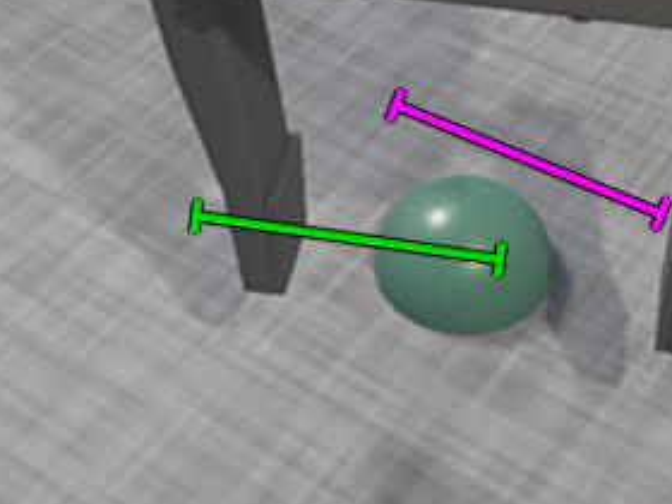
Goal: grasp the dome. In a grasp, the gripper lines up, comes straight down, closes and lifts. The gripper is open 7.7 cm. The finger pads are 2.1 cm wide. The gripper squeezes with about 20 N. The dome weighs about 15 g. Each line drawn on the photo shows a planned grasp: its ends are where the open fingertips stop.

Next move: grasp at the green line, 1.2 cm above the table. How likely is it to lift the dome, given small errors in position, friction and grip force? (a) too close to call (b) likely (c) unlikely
c
